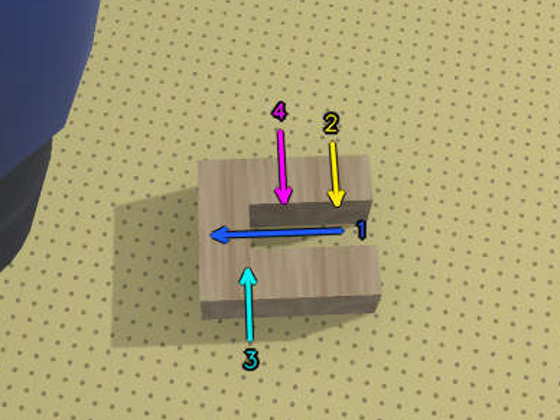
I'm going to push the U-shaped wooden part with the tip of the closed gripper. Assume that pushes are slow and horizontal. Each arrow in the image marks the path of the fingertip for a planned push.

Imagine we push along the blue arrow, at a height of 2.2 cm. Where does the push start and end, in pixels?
From (341, 230) to (214, 235)

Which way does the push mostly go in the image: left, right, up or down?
left

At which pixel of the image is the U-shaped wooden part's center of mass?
(278, 237)

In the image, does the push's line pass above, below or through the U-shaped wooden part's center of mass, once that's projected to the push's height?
Through it

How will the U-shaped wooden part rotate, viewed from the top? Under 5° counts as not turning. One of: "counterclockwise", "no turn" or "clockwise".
no turn
